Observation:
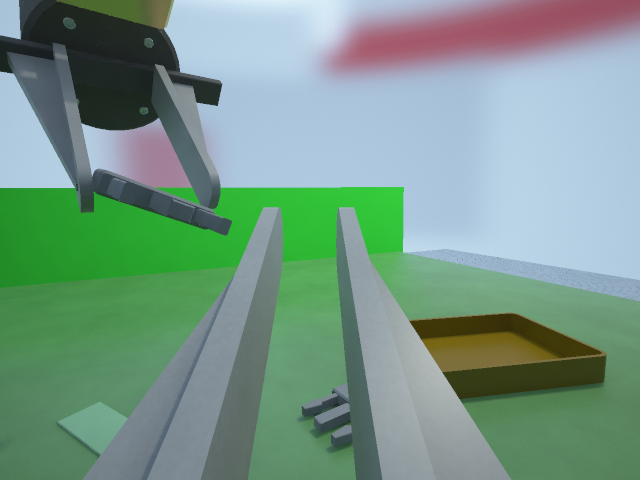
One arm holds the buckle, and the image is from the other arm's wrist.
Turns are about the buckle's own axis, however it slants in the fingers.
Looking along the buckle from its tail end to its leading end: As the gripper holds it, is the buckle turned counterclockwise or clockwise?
counterclockwise
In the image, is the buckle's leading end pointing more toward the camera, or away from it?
toward
